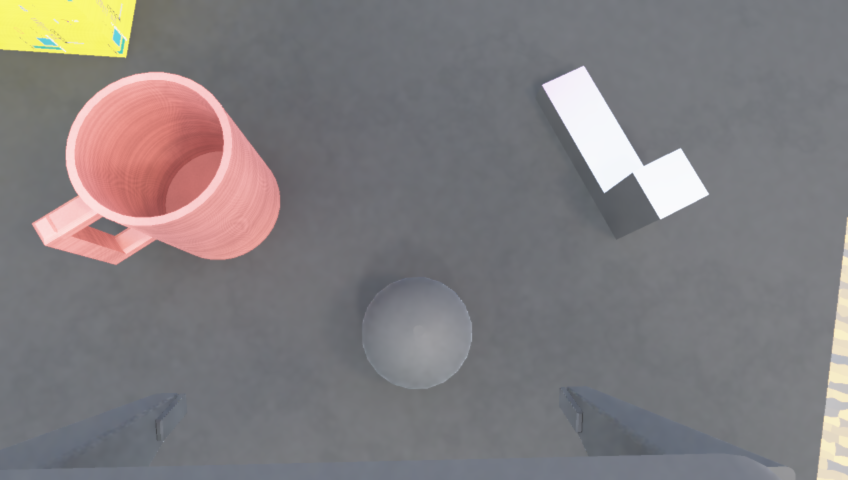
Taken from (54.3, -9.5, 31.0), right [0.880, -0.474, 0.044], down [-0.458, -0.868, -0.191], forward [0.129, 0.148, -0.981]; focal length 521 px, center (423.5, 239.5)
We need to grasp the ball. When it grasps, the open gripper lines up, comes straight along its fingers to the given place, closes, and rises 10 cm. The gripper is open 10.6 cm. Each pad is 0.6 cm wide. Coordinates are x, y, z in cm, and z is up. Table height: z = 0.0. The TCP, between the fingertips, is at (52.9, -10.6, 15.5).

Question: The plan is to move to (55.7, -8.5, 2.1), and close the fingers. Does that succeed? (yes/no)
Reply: yes

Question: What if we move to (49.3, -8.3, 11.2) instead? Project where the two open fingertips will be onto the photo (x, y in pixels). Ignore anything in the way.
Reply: (114, 379) and (409, 375)

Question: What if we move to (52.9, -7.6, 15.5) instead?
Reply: (145, 309) and (507, 305)
